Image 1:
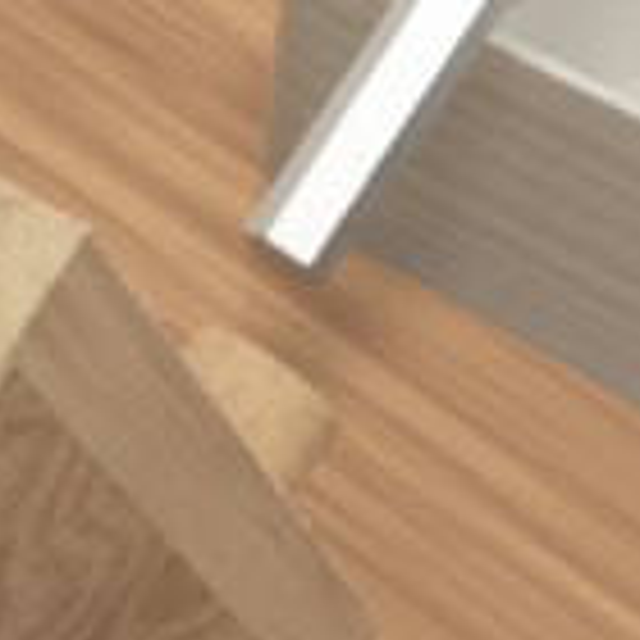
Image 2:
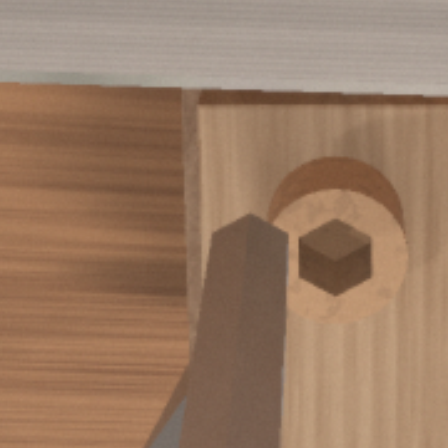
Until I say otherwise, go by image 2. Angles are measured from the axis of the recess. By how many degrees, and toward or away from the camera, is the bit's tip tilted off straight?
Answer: 2 degrees, toward the camera.

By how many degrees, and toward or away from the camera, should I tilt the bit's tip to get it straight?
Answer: 2 degrees, away from the camera.

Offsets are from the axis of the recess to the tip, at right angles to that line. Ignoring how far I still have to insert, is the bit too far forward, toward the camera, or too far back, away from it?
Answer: It's too far forward.

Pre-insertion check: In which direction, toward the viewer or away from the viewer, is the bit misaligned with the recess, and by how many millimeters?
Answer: Toward the viewer, 4.6 mm

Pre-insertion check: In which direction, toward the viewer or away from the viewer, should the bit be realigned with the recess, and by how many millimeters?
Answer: Away from the viewer, 4.6 mm

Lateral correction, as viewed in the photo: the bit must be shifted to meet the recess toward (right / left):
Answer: Right

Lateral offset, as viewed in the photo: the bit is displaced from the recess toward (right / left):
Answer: Left
